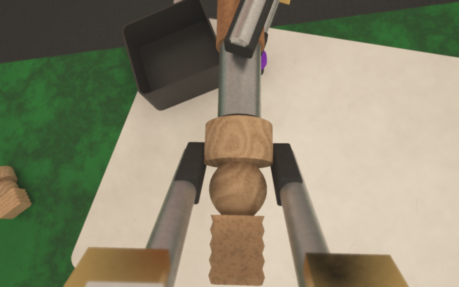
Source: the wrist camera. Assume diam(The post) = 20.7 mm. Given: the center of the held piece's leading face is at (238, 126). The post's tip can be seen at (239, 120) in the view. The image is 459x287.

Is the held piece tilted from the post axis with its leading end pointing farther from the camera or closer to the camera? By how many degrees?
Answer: 0 deg
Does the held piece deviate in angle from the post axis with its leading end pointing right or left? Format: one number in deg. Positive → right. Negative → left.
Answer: 0
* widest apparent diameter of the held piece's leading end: 67 px
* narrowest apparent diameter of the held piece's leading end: 20 px
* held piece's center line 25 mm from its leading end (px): (238, 179)
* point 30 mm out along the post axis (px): (238, 184)
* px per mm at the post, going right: 2.1
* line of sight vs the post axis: 72 deg
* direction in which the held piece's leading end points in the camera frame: [0.02, -0.97, 0.24]
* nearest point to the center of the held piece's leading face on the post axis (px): (239, 126)
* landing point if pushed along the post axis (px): (238, 120)
